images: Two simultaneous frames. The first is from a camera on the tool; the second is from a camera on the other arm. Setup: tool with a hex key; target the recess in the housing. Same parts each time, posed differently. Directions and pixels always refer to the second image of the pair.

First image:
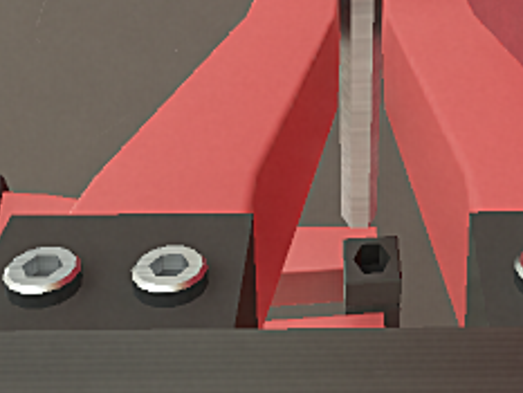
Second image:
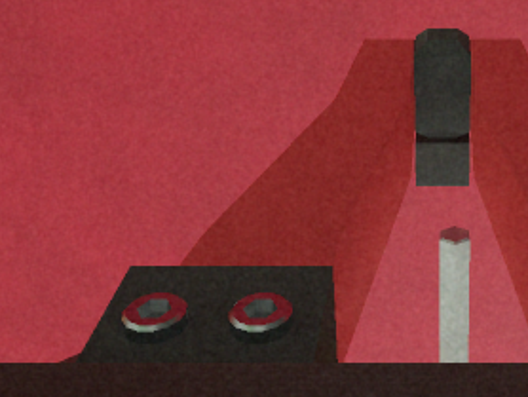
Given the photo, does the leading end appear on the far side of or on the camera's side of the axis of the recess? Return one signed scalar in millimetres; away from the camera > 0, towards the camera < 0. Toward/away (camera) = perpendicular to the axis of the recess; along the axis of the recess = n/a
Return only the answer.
-2
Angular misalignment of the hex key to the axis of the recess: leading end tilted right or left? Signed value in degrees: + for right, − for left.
0
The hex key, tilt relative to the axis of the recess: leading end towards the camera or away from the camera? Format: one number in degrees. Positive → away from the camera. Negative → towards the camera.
0
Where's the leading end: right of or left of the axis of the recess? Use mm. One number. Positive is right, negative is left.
2
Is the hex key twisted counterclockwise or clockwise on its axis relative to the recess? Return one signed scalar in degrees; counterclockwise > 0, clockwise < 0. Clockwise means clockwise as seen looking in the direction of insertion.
-1

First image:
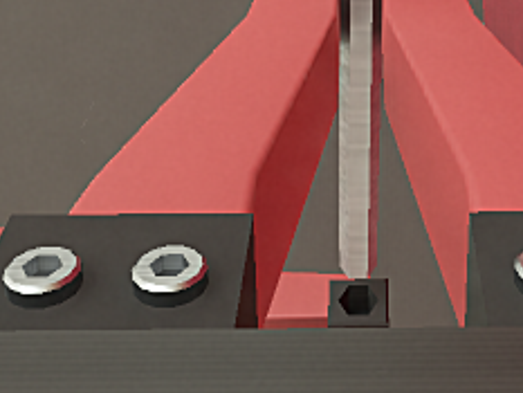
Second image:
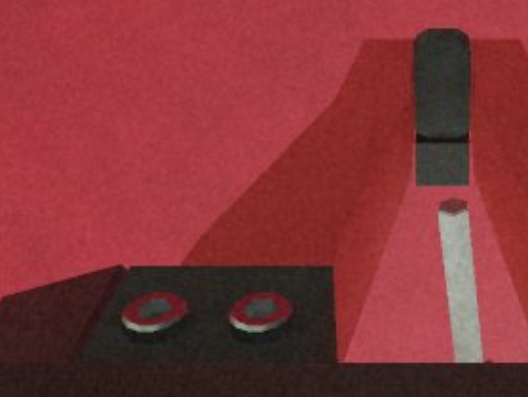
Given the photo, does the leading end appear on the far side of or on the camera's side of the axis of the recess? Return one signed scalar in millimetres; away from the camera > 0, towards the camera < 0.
0
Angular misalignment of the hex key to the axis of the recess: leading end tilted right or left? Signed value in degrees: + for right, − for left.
-6
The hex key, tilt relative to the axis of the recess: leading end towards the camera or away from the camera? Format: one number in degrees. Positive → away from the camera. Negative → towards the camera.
-2
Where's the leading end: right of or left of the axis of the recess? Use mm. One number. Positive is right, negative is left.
2
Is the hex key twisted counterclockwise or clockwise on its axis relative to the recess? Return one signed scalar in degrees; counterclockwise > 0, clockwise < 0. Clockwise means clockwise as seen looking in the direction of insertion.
0
